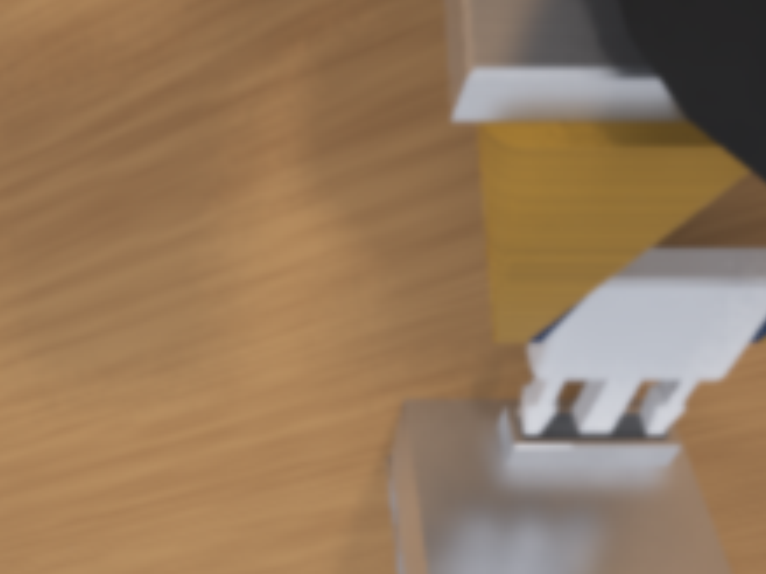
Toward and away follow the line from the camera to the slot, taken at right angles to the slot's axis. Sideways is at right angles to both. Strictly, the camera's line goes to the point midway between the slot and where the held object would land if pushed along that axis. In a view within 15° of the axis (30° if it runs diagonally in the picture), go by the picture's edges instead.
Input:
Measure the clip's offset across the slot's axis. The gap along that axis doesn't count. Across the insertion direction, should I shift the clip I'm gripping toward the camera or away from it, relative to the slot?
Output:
I should shift it away from the camera.
